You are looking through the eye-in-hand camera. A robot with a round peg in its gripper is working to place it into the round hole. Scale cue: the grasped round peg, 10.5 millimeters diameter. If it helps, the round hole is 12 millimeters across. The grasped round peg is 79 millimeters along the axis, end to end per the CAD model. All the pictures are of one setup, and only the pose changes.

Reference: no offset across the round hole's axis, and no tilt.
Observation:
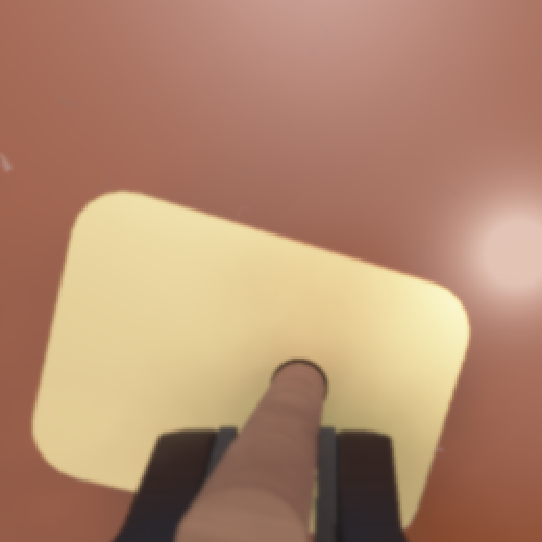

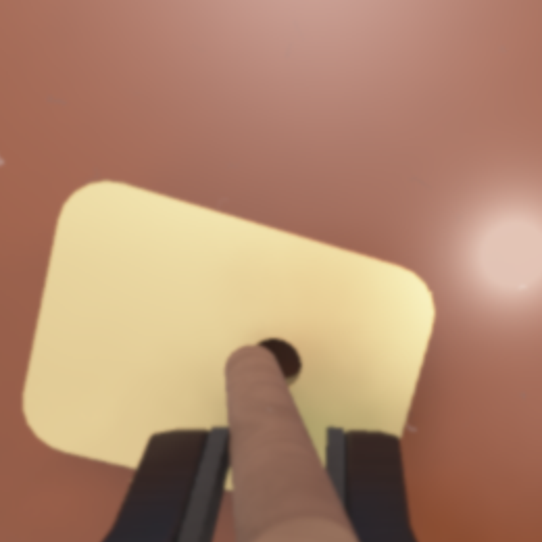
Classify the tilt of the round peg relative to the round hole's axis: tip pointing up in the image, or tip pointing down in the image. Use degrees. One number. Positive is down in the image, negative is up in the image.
-5
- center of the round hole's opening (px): (274, 365)
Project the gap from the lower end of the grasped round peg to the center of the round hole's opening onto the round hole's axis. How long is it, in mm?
Hard to tell from nearly end-on: roughly 10 to 25 mm. A side view would settle it.

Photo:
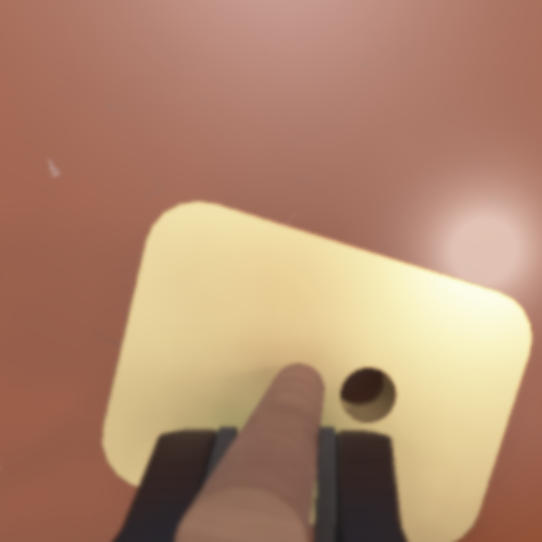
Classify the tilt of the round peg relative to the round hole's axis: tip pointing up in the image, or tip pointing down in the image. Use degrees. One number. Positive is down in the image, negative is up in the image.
0
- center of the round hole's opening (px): (368, 395)
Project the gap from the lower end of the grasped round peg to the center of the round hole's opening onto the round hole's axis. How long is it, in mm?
Hard to tell from nearly end-on: roughly 0 to 13 mm. A side view would settle it.
